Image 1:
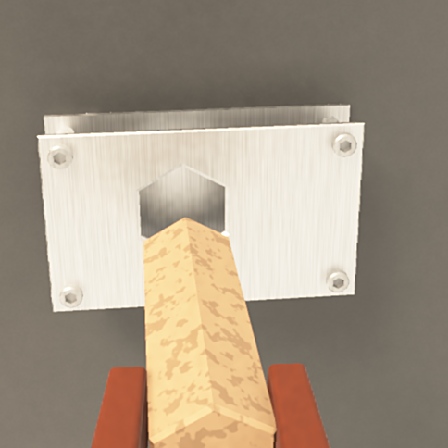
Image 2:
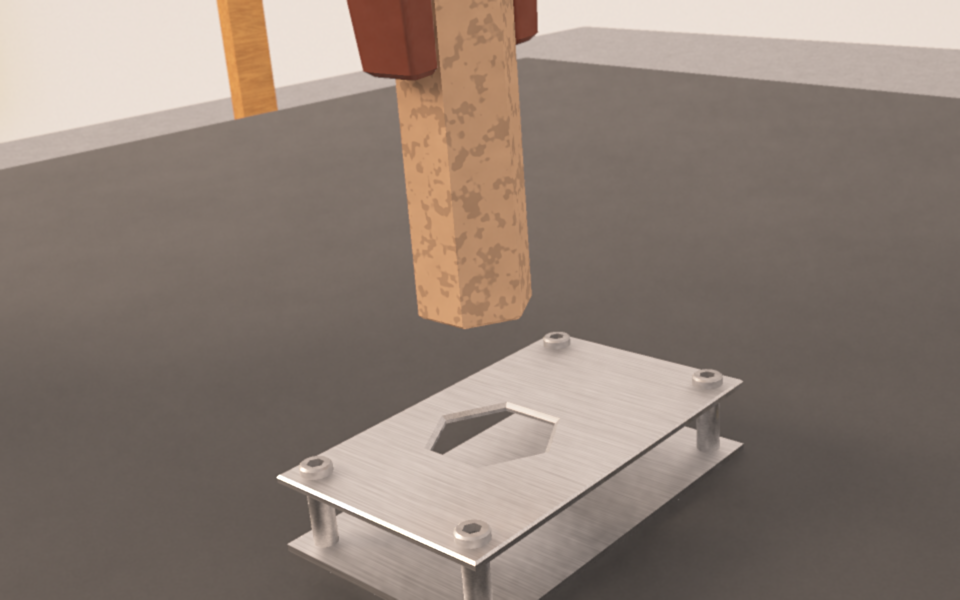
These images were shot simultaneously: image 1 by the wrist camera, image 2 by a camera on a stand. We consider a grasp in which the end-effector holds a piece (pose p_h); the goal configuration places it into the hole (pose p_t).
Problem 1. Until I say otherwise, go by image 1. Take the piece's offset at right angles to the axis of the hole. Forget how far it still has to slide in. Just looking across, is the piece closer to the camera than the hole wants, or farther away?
closer

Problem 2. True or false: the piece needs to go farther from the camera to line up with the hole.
True

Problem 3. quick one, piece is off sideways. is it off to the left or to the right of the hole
to the left

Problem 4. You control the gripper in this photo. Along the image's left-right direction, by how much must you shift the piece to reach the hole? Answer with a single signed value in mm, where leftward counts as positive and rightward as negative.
-1 mm
